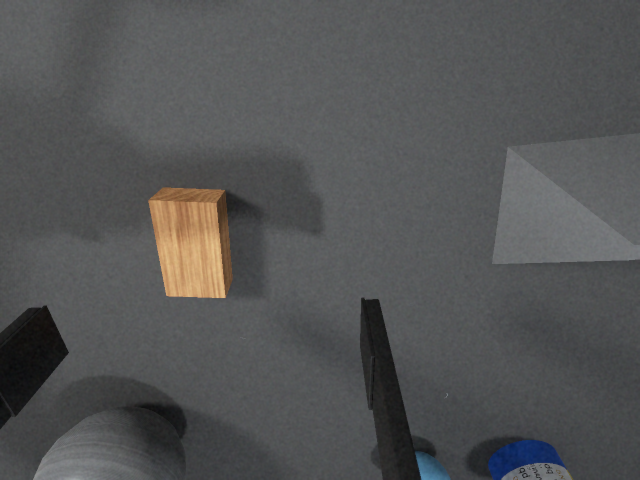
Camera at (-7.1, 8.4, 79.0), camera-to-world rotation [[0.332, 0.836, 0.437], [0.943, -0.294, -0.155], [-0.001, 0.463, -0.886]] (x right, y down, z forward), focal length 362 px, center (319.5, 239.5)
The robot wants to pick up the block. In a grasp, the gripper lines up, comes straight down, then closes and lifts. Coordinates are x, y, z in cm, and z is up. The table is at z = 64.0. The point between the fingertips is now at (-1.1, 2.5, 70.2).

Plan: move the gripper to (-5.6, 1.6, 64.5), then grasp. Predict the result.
The fingers miss it, and close on air.

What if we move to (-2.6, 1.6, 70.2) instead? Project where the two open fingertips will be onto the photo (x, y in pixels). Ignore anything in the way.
(1, 302) and (316, 294)

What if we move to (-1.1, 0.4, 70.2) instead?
(3, 346) and (295, 339)

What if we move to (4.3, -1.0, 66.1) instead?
(123, 370) and (314, 365)

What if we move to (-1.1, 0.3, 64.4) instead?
(99, 256) and (301, 250)

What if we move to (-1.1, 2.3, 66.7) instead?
(110, 270) and (346, 264)

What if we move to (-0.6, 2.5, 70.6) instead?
(60, 350) and (366, 343)
